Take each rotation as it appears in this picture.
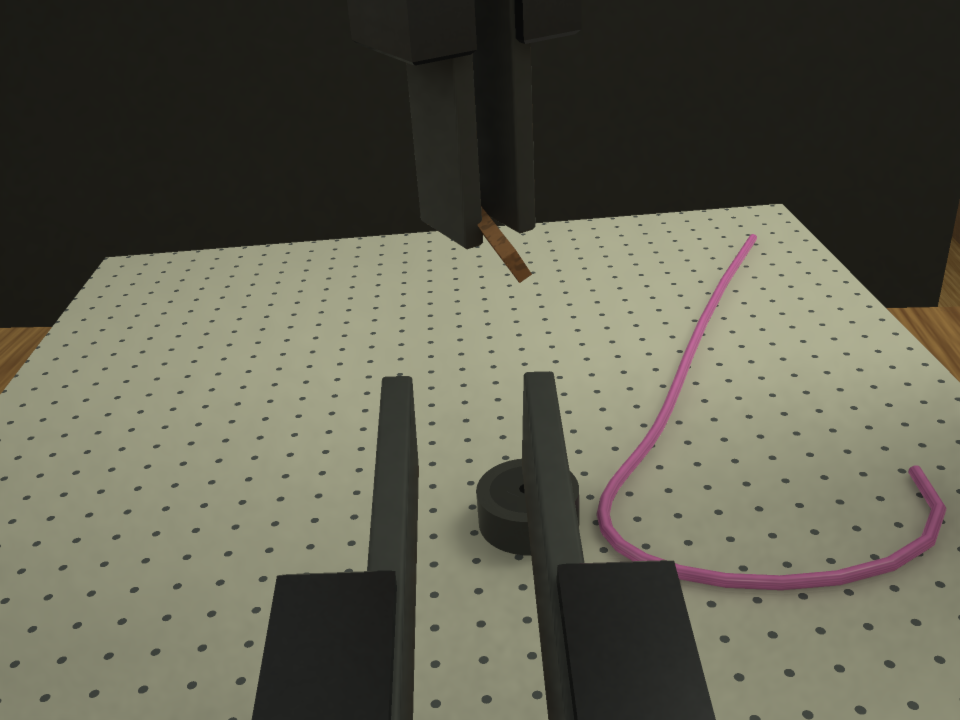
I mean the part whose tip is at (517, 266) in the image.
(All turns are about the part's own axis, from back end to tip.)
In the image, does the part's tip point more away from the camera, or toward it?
toward

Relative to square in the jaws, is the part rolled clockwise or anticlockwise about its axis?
anticlockwise

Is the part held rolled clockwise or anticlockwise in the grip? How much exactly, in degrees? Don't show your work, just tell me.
anticlockwise, 28°
